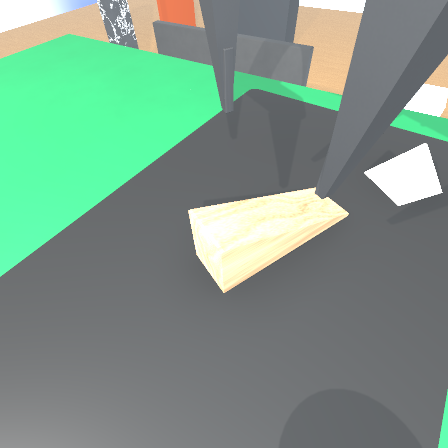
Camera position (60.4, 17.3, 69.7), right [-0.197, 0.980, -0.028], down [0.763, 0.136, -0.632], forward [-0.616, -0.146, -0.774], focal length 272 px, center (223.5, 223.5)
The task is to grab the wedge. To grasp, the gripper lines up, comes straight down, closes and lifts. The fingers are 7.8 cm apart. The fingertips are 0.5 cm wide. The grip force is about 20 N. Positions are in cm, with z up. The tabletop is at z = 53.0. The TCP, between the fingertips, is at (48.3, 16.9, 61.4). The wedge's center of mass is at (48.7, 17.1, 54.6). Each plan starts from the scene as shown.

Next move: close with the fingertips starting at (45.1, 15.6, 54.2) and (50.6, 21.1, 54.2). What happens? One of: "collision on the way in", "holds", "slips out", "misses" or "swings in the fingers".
holds

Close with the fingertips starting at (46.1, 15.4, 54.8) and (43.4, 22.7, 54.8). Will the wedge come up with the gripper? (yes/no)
no

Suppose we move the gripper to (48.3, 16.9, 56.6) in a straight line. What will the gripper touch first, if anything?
Nothing

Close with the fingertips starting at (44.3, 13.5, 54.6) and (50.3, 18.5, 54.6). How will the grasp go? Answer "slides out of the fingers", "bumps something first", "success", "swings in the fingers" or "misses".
success

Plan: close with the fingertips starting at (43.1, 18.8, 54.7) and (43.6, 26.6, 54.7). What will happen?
The fingers miss it, and close on air.

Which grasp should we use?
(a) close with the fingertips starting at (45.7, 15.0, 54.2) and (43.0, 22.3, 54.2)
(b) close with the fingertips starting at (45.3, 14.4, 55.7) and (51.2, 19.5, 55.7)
(b)

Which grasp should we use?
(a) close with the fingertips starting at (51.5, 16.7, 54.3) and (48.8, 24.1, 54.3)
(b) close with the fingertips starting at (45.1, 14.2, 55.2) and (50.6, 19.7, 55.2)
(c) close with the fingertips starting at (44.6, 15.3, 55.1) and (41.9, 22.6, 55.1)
(b)

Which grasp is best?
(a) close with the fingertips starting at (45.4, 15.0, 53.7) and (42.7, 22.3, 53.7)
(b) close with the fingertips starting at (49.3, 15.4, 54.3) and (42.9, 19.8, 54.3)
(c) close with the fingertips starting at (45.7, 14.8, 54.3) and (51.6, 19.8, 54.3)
(c)
